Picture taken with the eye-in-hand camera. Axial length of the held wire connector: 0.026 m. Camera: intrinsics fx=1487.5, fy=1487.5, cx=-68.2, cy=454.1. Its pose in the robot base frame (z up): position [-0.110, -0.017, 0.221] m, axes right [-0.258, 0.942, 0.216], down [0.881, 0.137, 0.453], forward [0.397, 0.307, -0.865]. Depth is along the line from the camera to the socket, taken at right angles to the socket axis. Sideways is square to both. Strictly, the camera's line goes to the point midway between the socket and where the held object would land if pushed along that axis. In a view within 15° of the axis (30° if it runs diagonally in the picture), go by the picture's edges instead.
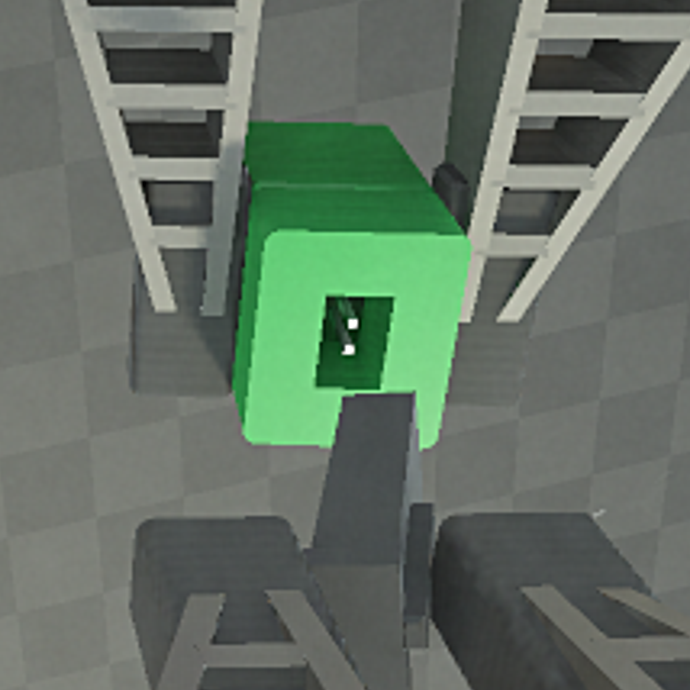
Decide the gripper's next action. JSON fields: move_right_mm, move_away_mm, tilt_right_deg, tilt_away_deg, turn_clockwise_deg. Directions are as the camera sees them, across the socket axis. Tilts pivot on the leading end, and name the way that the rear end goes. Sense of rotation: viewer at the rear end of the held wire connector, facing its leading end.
{"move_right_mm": 0.8, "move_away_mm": 1.9, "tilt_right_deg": 13, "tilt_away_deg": 7, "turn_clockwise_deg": 12}

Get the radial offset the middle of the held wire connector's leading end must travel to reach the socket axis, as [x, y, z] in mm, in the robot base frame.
[0.8, 1.8, 0.4]

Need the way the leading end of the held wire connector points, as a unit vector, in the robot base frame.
[-0.14, 0.50, -0.86]

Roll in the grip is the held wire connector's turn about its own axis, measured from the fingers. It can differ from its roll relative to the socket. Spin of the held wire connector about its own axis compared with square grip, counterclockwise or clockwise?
counterclockwise

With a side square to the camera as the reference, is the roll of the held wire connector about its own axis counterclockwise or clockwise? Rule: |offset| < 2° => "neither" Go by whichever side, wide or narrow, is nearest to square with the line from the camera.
counterclockwise

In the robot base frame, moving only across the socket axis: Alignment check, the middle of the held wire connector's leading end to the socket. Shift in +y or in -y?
+y

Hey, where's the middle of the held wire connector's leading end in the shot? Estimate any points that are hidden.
(383, 441)

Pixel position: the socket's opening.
(353, 343)

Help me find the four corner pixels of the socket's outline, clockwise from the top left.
(326, 295), (394, 297), (380, 390), (313, 388)

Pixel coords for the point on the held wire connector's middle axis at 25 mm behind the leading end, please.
(356, 626)

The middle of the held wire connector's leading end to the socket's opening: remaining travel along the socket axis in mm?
21 mm

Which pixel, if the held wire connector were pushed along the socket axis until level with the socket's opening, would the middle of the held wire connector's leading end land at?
(336, 329)

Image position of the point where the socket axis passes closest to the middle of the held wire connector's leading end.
(403, 457)

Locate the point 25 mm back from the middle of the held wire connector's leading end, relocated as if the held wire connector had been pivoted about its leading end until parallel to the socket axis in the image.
(467, 640)
